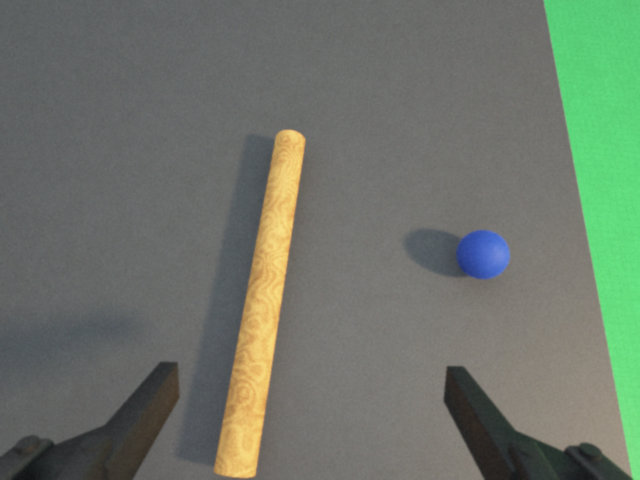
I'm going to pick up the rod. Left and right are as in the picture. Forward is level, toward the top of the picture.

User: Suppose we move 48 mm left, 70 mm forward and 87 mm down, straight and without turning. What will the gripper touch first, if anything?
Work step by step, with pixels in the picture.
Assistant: Path of the gripper's tip: (312, 382) to (235, 271)
Height above the table: 106 mm to 19 mm
Nothing is in the way.
Answer: Nothing

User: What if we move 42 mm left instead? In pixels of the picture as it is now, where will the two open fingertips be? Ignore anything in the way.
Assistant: (57, 380) and (326, 384)

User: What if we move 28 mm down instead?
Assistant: (200, 384) and (423, 387)

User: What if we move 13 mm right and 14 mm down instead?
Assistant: (225, 382) and (467, 386)

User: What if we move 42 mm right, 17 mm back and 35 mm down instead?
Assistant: (301, 428) and (524, 431)
